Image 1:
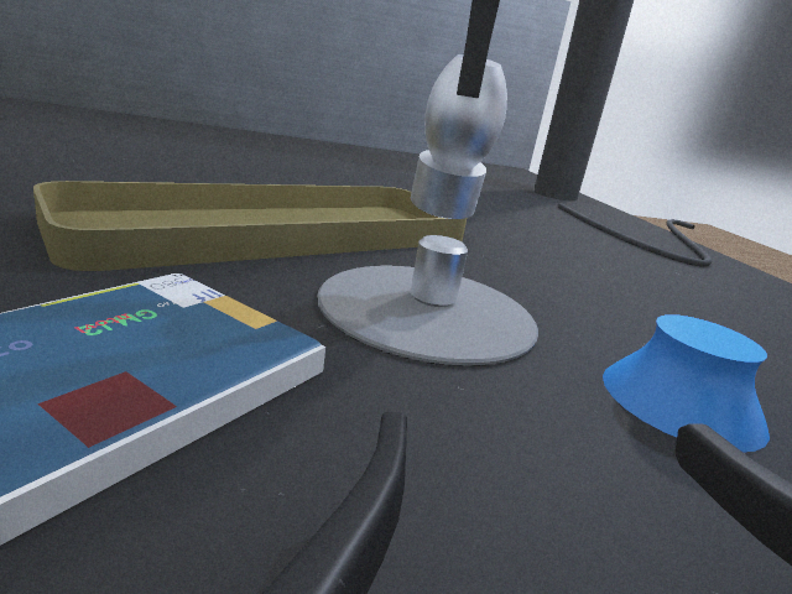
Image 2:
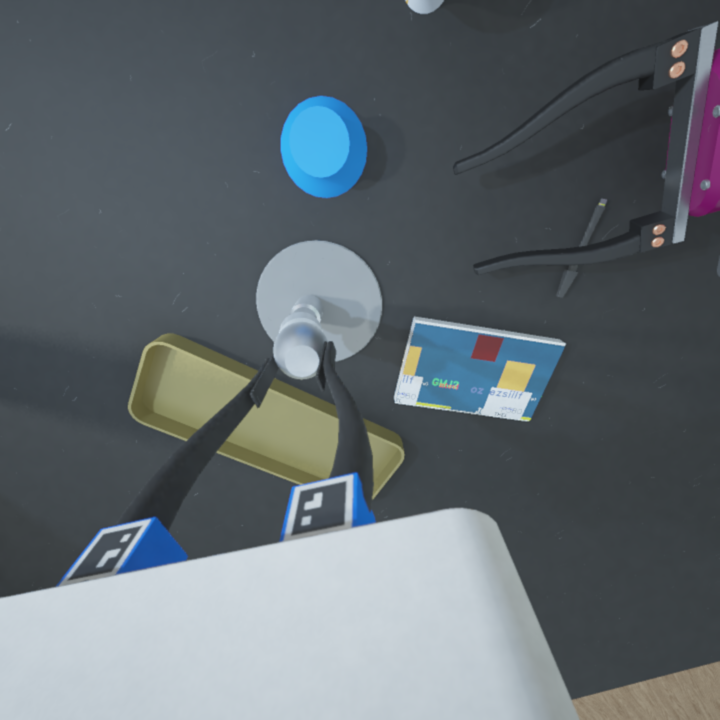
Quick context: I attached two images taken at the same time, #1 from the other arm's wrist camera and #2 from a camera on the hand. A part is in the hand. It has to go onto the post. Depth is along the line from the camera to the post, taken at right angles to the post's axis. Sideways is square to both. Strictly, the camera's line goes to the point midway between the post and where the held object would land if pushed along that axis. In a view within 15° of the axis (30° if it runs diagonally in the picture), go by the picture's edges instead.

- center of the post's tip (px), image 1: [444, 241]
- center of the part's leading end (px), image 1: [442, 204]
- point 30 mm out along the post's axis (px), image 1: [457, 176]
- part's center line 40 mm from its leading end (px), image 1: [465, 114]
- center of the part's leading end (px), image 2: [301, 332]
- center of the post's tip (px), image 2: [304, 319]
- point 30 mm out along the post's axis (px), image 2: [297, 334]
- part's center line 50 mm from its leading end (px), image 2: [301, 355]
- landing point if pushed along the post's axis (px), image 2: [305, 324]
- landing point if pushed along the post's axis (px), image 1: [435, 239]

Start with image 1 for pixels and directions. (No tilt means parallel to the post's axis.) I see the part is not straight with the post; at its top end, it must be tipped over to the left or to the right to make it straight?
It must be tipped to the left.

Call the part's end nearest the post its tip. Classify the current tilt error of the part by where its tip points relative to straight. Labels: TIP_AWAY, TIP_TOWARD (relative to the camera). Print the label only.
TIP_AWAY
